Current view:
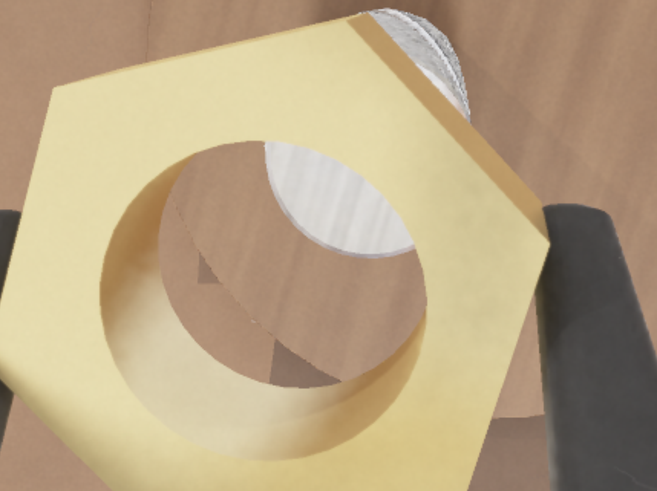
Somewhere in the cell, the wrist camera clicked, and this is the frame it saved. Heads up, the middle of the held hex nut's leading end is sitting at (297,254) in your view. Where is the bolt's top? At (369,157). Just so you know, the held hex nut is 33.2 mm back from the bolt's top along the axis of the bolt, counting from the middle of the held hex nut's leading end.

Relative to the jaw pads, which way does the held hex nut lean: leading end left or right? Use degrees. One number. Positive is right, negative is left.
2
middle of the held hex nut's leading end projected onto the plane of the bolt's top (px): (322,188)
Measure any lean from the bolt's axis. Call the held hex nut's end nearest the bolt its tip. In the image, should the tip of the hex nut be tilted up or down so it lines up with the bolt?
up
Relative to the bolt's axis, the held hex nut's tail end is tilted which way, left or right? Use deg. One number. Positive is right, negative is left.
-2
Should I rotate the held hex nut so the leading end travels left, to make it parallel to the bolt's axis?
yes
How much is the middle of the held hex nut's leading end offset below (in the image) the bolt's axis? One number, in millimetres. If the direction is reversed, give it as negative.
3
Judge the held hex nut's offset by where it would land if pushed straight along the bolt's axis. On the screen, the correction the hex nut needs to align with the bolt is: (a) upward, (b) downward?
(a) upward
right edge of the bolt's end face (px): (467,157)
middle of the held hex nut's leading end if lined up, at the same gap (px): (355,216)
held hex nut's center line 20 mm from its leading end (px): (263,303)
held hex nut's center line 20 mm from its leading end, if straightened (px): (274,311)
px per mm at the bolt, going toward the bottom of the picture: 9.0
